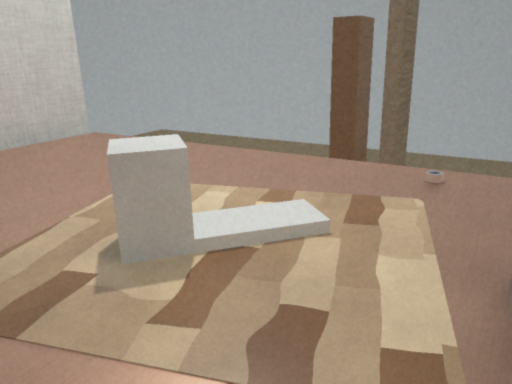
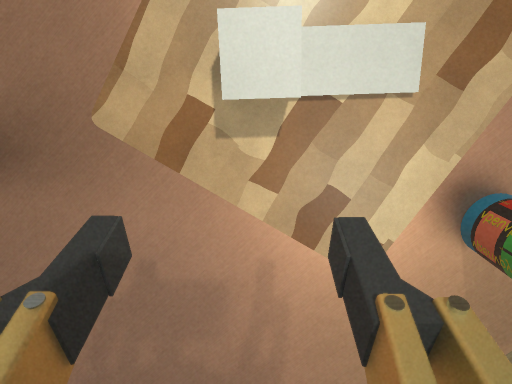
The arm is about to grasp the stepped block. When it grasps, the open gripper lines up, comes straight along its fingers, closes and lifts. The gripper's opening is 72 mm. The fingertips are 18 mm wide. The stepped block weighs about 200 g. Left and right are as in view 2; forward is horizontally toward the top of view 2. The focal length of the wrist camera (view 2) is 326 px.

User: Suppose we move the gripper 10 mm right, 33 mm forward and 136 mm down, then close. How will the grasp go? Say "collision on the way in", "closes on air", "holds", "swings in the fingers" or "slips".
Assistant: closes on air

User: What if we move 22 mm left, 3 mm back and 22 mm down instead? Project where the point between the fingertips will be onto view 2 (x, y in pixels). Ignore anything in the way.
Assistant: (180, 221)

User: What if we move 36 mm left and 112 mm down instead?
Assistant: (190, 167)

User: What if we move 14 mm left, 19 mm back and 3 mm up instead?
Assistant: (191, 288)

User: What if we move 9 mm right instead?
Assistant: (253, 237)

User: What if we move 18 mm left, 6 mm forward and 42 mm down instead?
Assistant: (198, 187)

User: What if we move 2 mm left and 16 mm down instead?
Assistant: (226, 219)

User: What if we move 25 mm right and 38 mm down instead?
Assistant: (289, 202)
